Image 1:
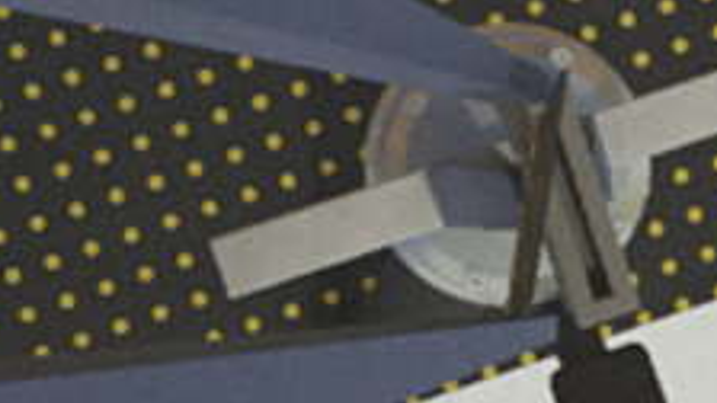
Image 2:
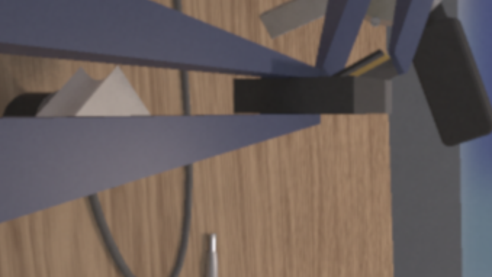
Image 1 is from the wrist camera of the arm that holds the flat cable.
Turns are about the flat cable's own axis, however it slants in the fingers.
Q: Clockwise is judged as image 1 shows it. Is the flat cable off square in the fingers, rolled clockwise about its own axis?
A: Yes

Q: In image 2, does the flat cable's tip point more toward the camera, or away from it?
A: Toward

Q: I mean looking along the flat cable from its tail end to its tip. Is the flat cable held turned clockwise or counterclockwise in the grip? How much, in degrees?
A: Clockwise, 8.1°

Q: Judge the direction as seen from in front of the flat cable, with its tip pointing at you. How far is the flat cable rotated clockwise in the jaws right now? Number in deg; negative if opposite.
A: -8.1

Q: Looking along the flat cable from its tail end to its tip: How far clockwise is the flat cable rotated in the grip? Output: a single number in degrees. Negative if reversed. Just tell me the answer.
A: +8.1
